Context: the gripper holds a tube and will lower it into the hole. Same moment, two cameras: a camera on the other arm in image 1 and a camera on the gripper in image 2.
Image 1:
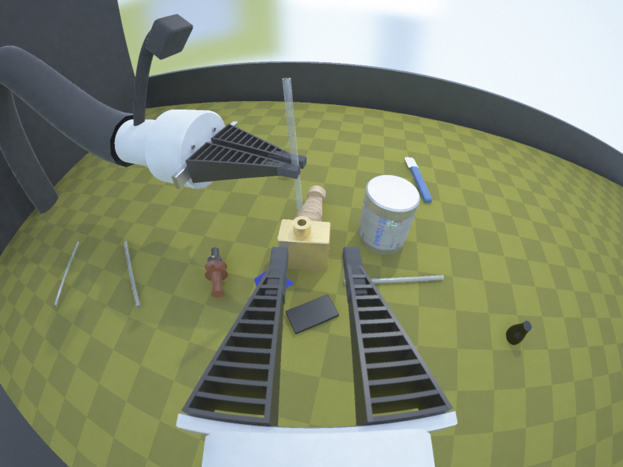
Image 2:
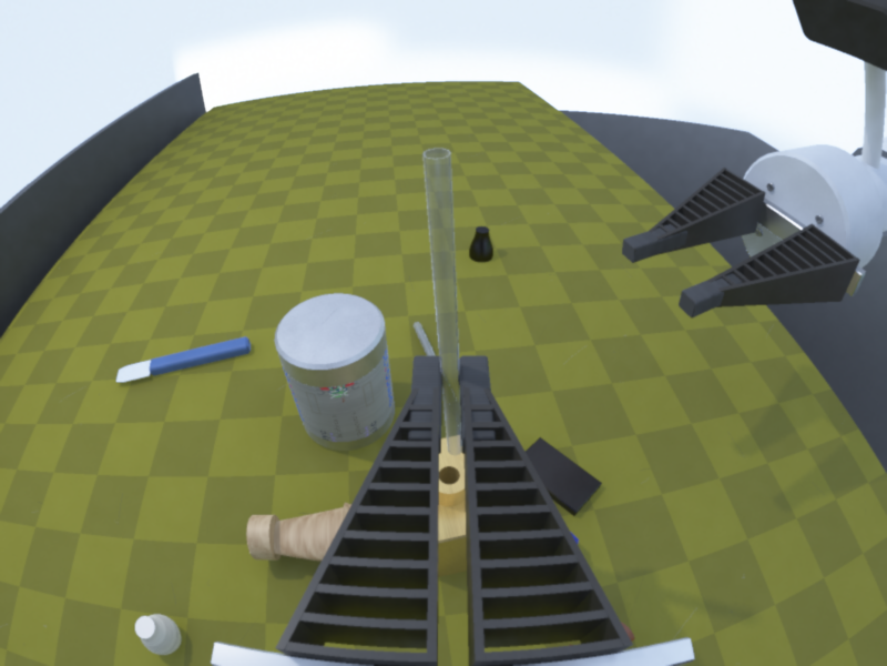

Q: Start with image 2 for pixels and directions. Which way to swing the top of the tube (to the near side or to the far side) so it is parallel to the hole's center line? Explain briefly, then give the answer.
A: If it were straight, the tube would be seen about 33° from end-on
It's seen about 30° from end-on
Its top leans 33 - 30 = 3° to the near side, so its bottom points to the far side
Answer: Far side
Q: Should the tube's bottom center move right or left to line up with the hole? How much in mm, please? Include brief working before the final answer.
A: Bottom at [454, 449], hole at [449, 475]
Gap along the axis ≈ 21.8 mm
Pushed straight in, it lands at [453, 476]
Its miss has a component of 4.8 px right
Scale that way ≈ 2.29 px/mm
Offset = 4.8 / 2.29 = 2.1 mm
Answer: 2.1 mm left
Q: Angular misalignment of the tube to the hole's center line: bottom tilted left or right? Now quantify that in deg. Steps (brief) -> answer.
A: Bottom at [454, 449]
50 mm back along its center line: [450, 370]
If it were straight, that would be at [457, 362]
The difference has a component of 7.4 px left
At about 3.16 px/mm, that's 7.4 / 3.16 = 2.3 mm
Its top leans asin(2.3 / 50) = 3° that way, so its bottom points right
Answer: 3 deg right
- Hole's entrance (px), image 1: [301, 222]
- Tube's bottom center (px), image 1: [299, 208]
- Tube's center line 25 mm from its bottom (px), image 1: [297, 186]
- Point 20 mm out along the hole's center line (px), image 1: [301, 208]
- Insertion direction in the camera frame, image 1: [0.01, 0.66, 0.75]
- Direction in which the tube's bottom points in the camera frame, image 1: [0.05, 0.71, 0.71]
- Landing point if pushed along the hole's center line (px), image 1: [300, 223]
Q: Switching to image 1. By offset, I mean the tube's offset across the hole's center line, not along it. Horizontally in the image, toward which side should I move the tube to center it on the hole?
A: The right.
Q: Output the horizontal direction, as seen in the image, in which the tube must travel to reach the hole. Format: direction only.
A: right
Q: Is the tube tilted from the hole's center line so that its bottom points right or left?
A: Right
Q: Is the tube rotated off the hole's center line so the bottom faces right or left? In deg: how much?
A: 2 deg right
